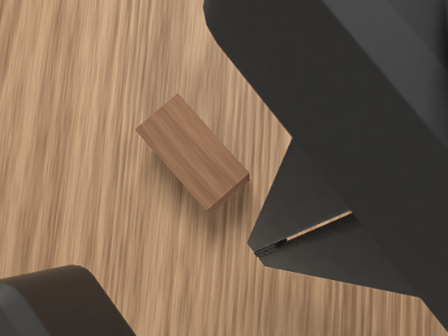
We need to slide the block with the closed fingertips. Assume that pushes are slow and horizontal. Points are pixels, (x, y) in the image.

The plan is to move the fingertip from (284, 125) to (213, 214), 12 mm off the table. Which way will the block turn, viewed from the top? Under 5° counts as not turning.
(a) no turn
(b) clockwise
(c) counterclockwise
b
